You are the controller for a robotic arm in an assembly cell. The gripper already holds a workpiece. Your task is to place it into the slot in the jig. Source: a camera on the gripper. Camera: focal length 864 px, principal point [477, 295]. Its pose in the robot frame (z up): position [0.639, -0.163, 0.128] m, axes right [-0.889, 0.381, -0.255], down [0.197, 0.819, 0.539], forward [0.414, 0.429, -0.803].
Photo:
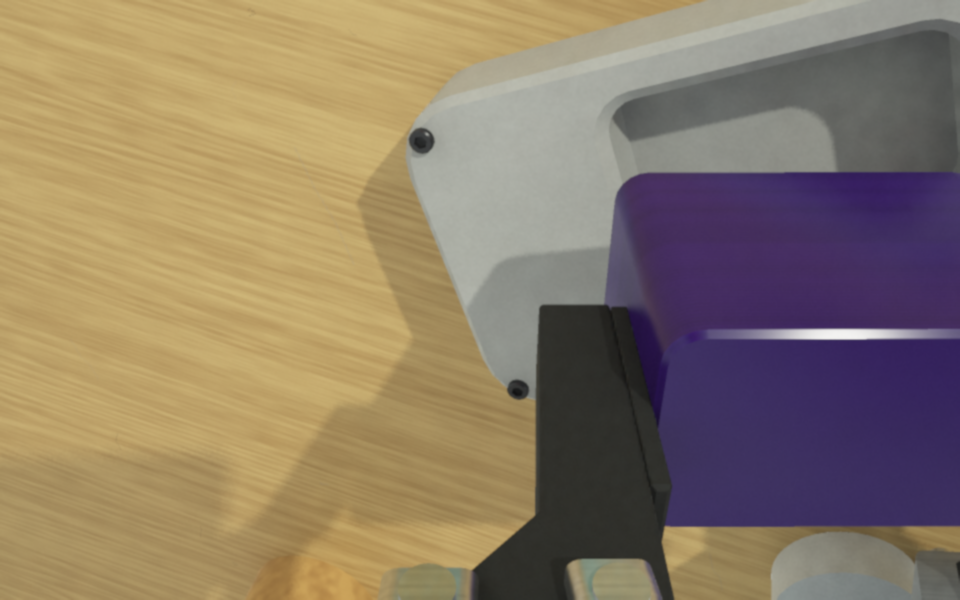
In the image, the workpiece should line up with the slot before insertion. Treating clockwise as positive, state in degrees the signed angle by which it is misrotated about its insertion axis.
+19.7°
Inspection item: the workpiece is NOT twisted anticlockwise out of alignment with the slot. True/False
True
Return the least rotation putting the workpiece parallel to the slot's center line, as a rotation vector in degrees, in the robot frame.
[7, 13, 0]
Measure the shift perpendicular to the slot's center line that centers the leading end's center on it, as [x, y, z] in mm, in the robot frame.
[-3.0, -5.9, 0.0]
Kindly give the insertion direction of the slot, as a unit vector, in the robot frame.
[0.00, 0.00, -1.00]
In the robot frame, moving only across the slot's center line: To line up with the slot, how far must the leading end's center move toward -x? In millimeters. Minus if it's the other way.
3.0
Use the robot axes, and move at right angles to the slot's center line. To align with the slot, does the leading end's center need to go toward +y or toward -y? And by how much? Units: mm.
-y, 5.9 mm
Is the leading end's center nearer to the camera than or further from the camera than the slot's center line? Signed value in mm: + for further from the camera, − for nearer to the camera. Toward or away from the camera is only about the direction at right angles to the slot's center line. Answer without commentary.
6.3
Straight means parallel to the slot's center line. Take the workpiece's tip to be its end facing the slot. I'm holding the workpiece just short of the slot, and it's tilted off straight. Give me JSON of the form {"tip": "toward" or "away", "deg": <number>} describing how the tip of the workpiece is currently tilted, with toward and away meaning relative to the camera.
{"tip": "toward", "deg": 4.3}
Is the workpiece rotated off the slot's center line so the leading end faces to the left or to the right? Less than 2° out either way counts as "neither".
left
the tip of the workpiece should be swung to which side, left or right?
right
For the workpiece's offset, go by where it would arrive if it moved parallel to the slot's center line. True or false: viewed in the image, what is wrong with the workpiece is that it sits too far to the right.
False
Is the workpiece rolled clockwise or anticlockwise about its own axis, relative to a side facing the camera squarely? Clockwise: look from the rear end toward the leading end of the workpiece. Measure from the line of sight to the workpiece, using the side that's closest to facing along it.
clockwise
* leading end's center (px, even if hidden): [777, 262]
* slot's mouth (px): [786, 169]
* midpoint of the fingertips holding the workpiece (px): [811, 340]
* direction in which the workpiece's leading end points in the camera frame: [0.00, -0.57, 0.82]
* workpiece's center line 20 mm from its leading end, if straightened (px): [781, 347]
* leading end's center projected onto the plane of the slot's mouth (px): [775, 207]
